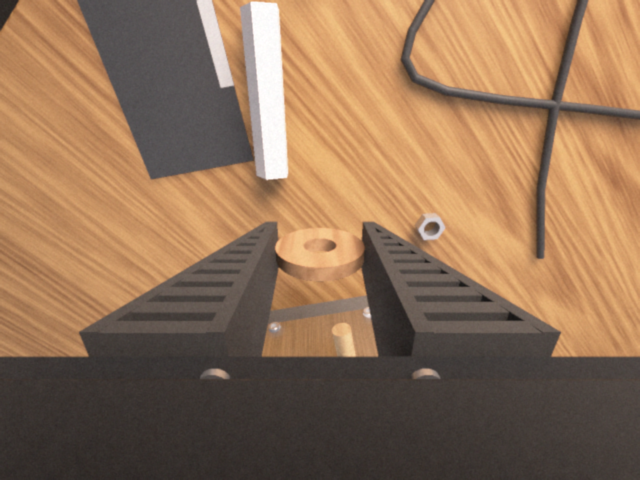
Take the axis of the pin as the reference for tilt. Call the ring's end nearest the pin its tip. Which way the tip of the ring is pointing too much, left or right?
It points too much to the left.
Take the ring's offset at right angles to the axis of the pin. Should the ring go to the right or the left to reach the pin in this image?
The right
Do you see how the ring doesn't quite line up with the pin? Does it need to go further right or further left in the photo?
It needs to go further right.
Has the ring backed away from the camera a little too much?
No
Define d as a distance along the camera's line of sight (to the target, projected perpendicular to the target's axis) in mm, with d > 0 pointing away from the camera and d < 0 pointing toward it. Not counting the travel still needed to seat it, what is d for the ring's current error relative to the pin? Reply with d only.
-7
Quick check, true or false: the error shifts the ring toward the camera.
True
